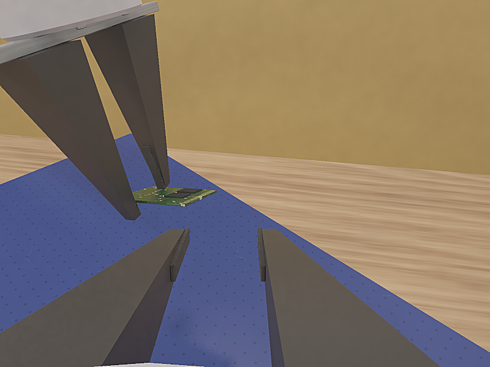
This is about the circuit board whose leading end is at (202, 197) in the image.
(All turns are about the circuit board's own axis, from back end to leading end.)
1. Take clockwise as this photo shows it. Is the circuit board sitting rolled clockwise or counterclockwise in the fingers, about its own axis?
clockwise
